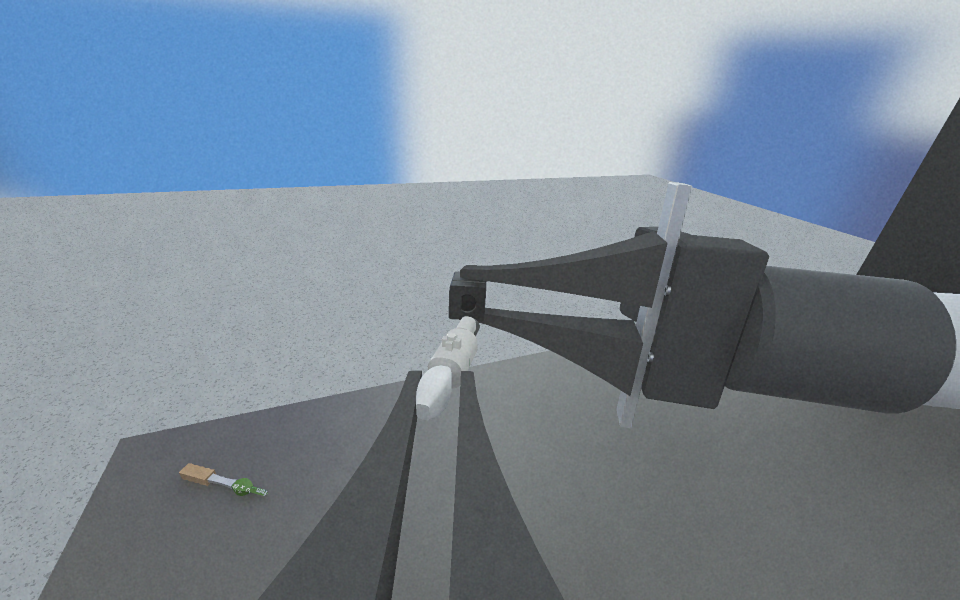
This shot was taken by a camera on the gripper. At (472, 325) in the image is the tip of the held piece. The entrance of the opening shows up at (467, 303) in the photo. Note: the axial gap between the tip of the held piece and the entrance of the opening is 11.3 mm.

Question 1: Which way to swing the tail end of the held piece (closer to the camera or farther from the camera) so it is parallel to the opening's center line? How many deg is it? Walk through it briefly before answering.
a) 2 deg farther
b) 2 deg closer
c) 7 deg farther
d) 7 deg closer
Tip at (472, 325)
50 mm back along its center line: (432, 395)
If it were straight, that would be at (464, 387)
The difference has a component of 15.6 px farther from the camera
At about 2.41 px/mm, that's 15.6 / 2.41 = 6.5 mm
Its tail end leans asin(6.5 / 50) = 7° that way, so its tip points closer to the camera
Answer: d
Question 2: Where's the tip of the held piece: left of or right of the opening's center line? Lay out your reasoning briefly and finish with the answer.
Tip at (472, 325), opening at (467, 303)
Gap along the axis ≈ 11.3 mm
Pushed straight in, it lands at (473, 315)
Its miss has a component of 7.8 px right
Scale that way ≈ 2.05 px/mm
Offset = 7.8 / 2.05 = 3.8 mm
Answer: right
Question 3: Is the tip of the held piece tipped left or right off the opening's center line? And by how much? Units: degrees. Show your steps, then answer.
Tip at (472, 325)
50 mm back along its center line: (432, 395)
If it were straight, that would be at (464, 387)
The difference has a component of 30.8 px left
At about 2.87 px/mm, that's 30.8 / 2.87 = 10.7 mm
Its tail end leans asin(10.7 / 50) = 12° that way, so its tip points right
Answer: right, 12 deg
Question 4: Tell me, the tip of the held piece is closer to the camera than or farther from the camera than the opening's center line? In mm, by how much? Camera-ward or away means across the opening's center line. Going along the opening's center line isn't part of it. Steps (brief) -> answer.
Tip at (472, 325), opening at (467, 303)
Gap along the axis ≈ 11.3 mm
Pushed straight in, it lands at (473, 315)
Its miss has a component of 10.7 px farther from the camera
Scale that way ≈ 1.88 px/mm
Offset = 10.7 / 1.88 = 5.7 mm
Answer: farther, 5.7 mm
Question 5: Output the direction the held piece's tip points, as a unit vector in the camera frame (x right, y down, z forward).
[0.26, -0.44, 0.86]
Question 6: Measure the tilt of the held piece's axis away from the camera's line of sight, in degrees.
35 deg
